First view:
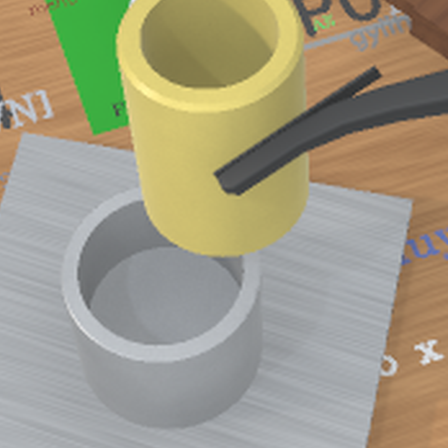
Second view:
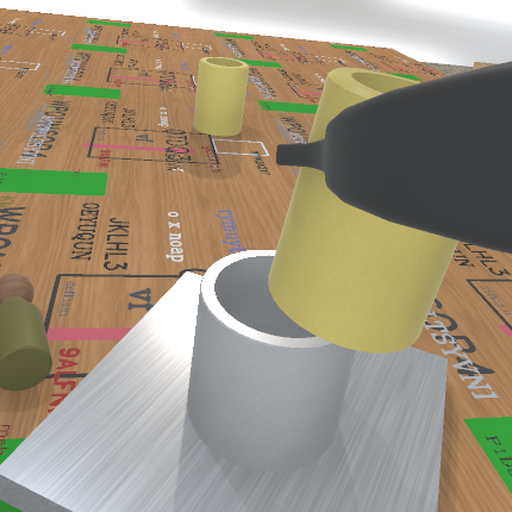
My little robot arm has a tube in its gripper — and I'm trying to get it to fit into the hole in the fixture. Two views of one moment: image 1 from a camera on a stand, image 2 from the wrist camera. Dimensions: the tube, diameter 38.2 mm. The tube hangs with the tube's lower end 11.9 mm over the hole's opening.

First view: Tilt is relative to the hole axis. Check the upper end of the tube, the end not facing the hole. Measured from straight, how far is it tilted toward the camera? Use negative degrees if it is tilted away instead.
-6°

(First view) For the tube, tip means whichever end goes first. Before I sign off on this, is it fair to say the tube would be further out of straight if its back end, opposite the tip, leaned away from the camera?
Yes

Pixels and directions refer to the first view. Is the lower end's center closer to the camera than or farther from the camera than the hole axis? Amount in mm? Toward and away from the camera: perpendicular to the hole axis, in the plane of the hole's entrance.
Farther, 13.5 mm

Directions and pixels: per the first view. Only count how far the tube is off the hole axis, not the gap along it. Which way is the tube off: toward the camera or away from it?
Away from the camera, 13.5 mm.

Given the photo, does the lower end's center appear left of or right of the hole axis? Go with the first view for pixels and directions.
Right

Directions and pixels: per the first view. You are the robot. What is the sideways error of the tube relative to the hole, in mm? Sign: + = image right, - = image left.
+16.7 mm
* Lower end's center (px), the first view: [225, 187]
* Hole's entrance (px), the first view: [160, 269]
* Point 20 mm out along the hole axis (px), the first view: [155, 228]
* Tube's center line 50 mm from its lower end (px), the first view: [210, 44]
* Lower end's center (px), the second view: [343, 298]
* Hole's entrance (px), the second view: [282, 292]
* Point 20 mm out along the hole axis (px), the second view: [293, 229]
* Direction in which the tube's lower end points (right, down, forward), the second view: [-0.23, 0.91, 0.33]
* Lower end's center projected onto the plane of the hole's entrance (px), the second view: [334, 338]
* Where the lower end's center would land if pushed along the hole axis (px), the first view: [227, 212]

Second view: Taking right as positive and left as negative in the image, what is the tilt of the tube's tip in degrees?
-6°

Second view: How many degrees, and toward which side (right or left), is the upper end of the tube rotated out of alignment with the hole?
6° to the right

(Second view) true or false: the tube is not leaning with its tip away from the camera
true

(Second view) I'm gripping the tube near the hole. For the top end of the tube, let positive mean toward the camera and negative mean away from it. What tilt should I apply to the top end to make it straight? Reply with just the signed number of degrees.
2
